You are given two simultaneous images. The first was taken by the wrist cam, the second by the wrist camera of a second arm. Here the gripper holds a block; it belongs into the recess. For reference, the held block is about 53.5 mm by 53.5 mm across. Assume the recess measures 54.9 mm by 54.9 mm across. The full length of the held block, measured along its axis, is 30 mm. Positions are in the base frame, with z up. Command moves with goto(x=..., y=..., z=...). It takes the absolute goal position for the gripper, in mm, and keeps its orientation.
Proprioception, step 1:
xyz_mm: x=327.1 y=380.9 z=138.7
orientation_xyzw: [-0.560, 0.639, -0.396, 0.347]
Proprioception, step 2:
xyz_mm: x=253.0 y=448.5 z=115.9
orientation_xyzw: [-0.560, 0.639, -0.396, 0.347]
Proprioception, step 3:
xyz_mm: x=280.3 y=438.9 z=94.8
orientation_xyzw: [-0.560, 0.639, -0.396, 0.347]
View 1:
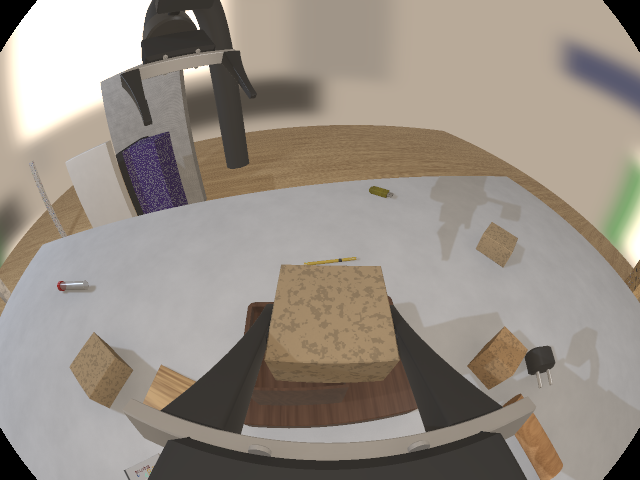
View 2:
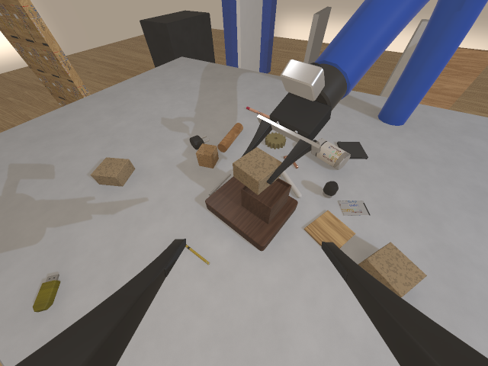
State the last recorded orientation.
[-0.560, 0.639, -0.396, 0.347]
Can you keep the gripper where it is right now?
goto(x=280.3, y=438.9, z=94.8)
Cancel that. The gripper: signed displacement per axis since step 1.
x=-46.8 y=58.0 z=-43.9
